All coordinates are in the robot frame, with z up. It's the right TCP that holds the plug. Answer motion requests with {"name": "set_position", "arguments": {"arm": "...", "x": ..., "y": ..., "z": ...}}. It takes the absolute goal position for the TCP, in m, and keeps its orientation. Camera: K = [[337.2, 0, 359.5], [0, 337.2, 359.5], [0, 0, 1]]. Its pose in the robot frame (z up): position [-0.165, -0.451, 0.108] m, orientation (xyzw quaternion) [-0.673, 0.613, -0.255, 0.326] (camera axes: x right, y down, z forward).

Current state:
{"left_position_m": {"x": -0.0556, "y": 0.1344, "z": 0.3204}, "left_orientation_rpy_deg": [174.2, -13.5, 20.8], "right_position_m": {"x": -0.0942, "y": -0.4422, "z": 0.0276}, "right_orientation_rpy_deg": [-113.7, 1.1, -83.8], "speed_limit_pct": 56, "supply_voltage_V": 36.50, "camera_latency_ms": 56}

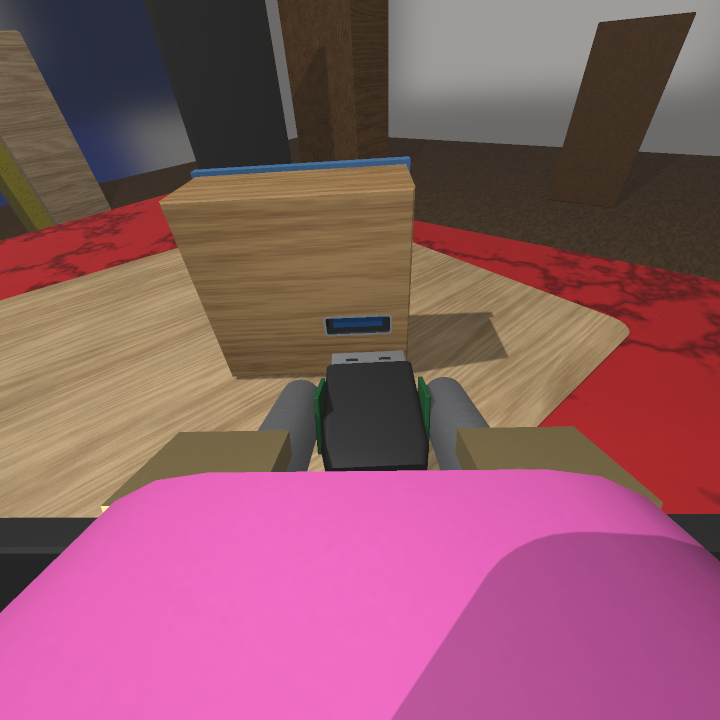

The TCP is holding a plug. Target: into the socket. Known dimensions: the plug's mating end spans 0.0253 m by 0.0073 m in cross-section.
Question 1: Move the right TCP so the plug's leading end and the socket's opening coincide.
{"name": "set_position", "arguments": {"arm": "right", "x": -0.0729, "y": -0.4358, "z": 0.0270}}
